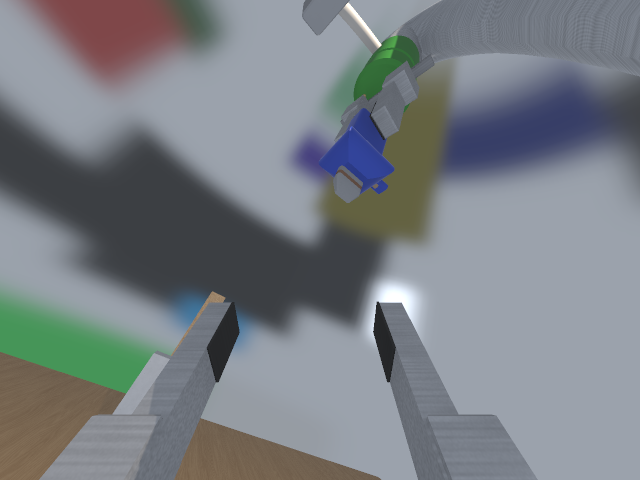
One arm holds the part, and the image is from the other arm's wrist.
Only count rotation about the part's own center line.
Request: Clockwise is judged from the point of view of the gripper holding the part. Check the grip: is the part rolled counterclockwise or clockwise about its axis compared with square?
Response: clockwise
